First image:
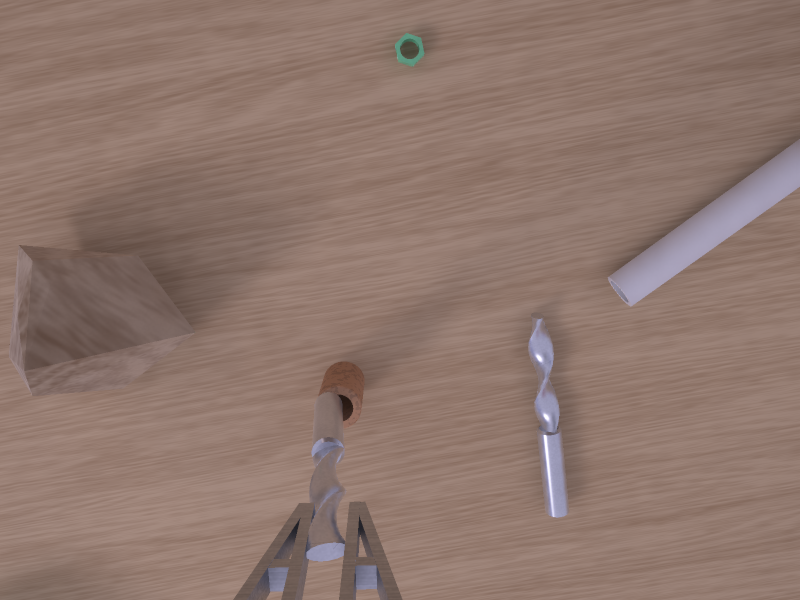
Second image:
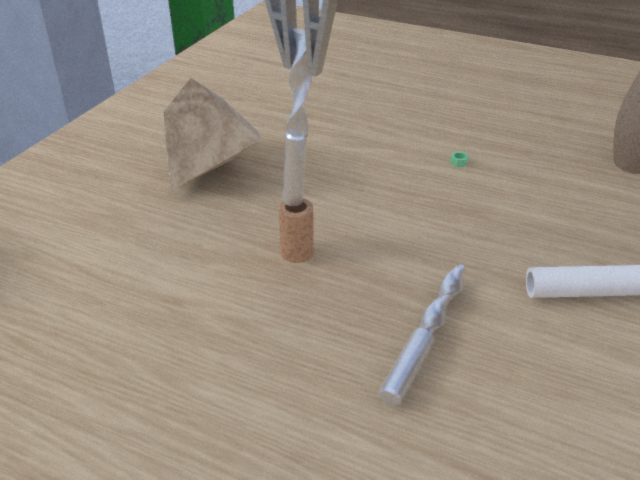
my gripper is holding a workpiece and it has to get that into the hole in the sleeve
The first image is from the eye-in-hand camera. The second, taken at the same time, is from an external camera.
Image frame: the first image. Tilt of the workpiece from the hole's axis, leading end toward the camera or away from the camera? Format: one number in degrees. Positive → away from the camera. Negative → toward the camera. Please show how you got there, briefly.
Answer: Leading end at (328, 404)
50 mm back along its center line: (328, 470)
If it were straight, that would be at (311, 471)
The difference has a component of 4.0 px toward the camera
At about 3.19 px/mm, that's 4.0 / 3.19 = 1.3 mm
Its tail end leans asin(1.3 / 50) = 1° that way, so its leading end points away from the camera
So: 1
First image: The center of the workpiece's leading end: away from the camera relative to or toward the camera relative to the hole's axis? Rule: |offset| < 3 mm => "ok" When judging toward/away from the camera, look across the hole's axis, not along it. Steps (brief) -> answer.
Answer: The first image: leading end at (328, 404), hole at (338, 408)
The second image: leading end at (292, 201), hole at (295, 206)
Let g be the gap along the axis, d the offset away from the first image's camera, and s the offset to the right in the first image
s ≈ -3.9 mm
In the first image it looks -0.8 mm out along the axis: 0.39 g + 0.92 d + 0.02 s = -0.8
In the second image it looks 2.5 mm out along the axis: 0.82 g - 0.35 d - 0.44 s = 2.5
Solving: g = 0.5 mm, d = -1.0 mm
So: ok
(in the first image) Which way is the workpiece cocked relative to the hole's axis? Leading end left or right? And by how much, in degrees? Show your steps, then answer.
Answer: Leading end at (328, 404)
50 mm back along its center line: (328, 470)
If it were straight, that would be at (311, 471)
The difference has a component of 15.8 px right
At about 3.5 px/mm, that's 15.8 / 3.5 = 4.5 mm
Its tail end leans asin(4.5 / 50) = 5° that way, so its leading end points left
So: 5° left
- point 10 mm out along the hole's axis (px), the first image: (336, 419)
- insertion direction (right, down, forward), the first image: [-0.02, -0.22, 0.97]
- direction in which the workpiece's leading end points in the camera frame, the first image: [-0.11, -0.22, 0.97]
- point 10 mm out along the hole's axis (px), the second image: (295, 189)
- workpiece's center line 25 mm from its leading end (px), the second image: (295, 159)
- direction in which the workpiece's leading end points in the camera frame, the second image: [-0.07, 0.76, 0.64]
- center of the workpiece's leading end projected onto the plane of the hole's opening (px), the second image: (292, 202)
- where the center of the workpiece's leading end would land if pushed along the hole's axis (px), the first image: (328, 403)
